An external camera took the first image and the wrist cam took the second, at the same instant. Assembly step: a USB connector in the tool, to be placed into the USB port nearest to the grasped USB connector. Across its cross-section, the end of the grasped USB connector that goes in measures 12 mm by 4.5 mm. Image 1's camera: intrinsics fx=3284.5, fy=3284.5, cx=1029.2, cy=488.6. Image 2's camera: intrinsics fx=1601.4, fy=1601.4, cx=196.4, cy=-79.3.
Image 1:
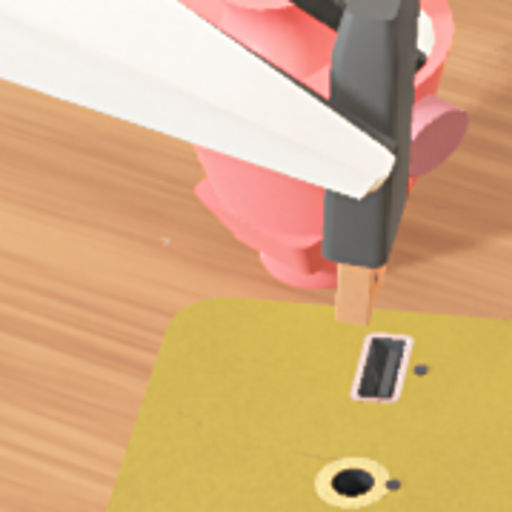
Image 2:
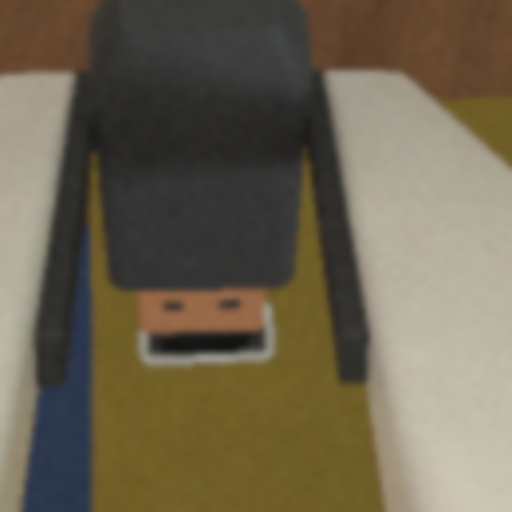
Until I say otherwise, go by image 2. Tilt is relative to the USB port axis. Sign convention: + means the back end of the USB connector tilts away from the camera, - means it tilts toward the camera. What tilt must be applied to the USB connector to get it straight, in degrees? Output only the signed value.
-6

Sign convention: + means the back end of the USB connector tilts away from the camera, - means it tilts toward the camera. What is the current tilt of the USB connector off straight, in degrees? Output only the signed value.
+6

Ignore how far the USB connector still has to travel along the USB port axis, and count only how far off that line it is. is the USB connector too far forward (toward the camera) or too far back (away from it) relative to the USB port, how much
too far forward, 2 mm

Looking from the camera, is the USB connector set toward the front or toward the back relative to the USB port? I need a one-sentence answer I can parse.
It is set toward the front.

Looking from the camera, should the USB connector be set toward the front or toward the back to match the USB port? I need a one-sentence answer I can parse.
It should be set toward the back.
